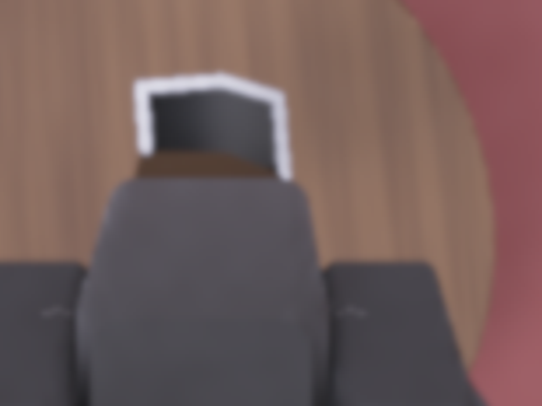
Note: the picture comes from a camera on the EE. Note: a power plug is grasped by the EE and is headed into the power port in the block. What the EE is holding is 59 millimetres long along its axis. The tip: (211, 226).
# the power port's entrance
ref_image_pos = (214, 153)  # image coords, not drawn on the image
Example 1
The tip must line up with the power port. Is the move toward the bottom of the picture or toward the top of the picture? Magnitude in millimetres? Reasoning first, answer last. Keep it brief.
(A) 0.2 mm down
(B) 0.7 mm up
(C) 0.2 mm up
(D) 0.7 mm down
Tip at (211, 226), power port at (214, 153)
Gap along the axis ≈ 32.9 mm
Pushed straight in, it lands at (214, 159)
Its miss has a component of 6.7 px toward the bottom of the picture
Scale that way ≈ 9.22 px/mm
Offset = 6.7 / 9.22 = 0.7 mm
Answer: B
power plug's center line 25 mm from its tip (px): (207, 293)
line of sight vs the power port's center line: 11 degrees
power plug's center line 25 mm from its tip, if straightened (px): (207, 295)
